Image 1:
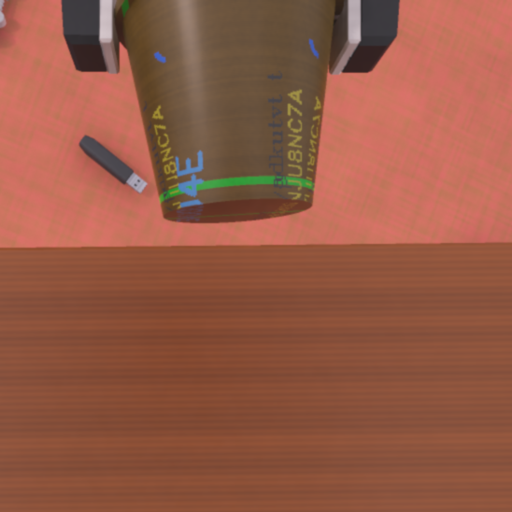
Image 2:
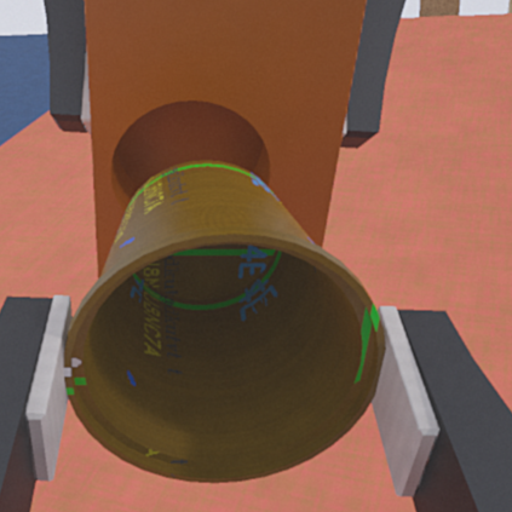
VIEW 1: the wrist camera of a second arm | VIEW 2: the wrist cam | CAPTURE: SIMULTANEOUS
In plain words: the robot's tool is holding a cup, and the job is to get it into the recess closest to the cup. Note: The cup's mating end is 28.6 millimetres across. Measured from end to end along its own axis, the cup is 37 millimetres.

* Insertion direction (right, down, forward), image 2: [0.04, -0.59, 0.81]
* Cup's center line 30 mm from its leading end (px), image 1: [228, 52]
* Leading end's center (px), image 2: [202, 235]

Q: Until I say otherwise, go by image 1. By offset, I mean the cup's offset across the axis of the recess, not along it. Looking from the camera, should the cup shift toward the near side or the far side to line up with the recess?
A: Near side

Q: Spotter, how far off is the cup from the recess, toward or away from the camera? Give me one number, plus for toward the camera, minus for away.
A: -1.5 mm
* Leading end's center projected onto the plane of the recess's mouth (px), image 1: [237, 307]
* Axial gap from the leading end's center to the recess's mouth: 18.4 mm
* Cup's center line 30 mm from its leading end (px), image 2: [218, 340]

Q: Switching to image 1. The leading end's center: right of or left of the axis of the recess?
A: Left

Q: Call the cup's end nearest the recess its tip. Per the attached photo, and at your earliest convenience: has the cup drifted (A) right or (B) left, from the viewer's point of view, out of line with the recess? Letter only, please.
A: B

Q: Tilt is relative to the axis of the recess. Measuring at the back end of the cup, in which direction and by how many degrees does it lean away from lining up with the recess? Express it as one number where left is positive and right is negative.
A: +2.3°

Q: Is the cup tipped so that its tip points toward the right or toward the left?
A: Its tip points toward the right.
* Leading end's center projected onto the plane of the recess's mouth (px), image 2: [199, 183]
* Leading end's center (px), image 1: [236, 212]
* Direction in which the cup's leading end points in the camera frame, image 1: [0.06, 1.00, 0.07]
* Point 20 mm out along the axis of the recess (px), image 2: [191, 231]
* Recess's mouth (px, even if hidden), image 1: [249, 306]
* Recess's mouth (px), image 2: [190, 175]
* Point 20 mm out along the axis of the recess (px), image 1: [247, 201]

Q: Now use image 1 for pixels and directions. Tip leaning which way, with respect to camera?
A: Away from the camera.

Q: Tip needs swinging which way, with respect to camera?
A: Toward the camera.
